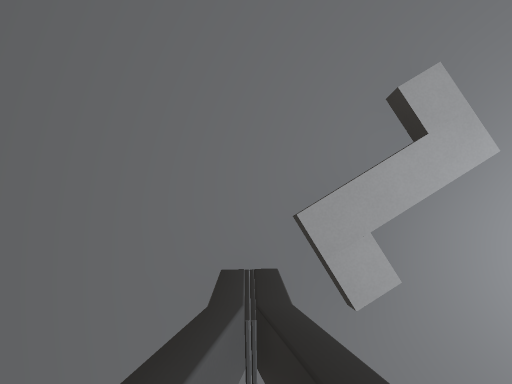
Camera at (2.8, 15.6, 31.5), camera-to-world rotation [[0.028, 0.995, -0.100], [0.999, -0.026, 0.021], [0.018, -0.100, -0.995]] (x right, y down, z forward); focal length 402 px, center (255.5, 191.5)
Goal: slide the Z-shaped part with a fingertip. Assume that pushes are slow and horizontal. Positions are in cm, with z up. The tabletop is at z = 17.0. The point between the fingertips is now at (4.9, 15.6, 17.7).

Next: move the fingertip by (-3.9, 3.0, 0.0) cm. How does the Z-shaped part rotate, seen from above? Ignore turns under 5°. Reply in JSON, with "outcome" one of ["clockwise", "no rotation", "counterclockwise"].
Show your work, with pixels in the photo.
The push goes from (249, 296) to (331, 179).
In the photo, it goes mostly up.
The center of mass is at (393, 184).
The push's line passes left of the center of mass.
Pushing up, left of the center of mass, turns it clockwise.
Answer: {"outcome": "clockwise"}

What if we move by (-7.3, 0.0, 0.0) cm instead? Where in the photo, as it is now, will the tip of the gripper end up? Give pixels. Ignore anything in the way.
(244, 86)

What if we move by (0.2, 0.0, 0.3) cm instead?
(250, 302)

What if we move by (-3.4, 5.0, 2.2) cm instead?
(416, 186)
